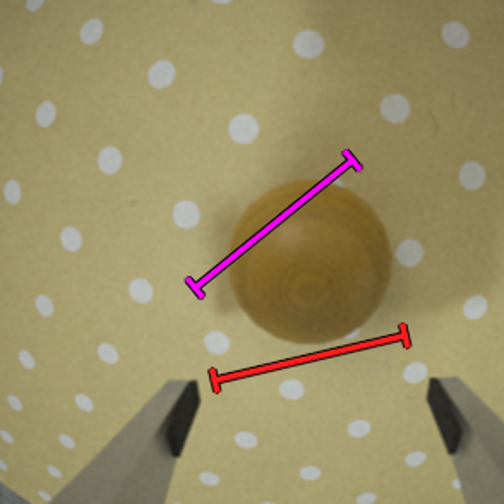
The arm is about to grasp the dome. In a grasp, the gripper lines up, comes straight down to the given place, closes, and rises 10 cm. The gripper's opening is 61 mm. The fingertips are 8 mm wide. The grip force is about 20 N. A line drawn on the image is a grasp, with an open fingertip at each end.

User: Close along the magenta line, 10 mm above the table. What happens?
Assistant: It slips out of the fingers as they lift.
